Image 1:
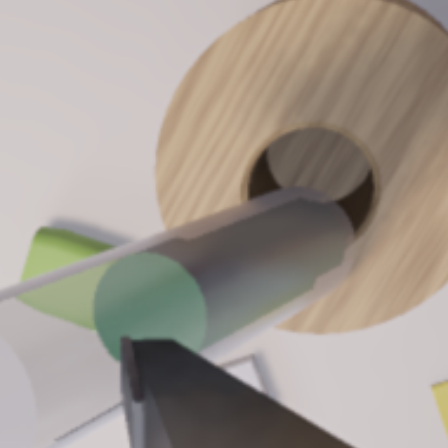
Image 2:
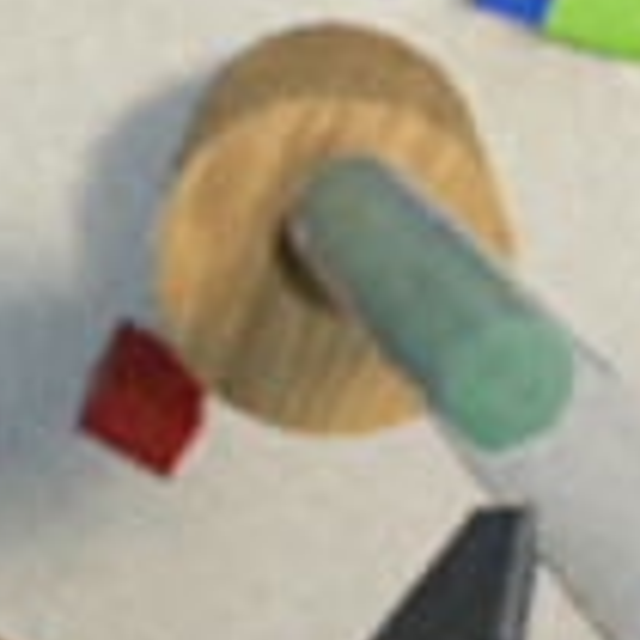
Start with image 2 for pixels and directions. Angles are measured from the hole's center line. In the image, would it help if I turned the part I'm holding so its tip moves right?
Yes

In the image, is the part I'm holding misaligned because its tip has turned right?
No

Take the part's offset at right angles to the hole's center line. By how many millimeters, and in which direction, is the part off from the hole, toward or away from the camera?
10.0 mm toward the camera

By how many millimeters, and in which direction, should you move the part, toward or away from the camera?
10.0 mm away from the camera

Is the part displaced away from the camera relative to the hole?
No

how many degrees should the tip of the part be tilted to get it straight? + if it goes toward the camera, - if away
-1.7°

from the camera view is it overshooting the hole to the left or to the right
to the right
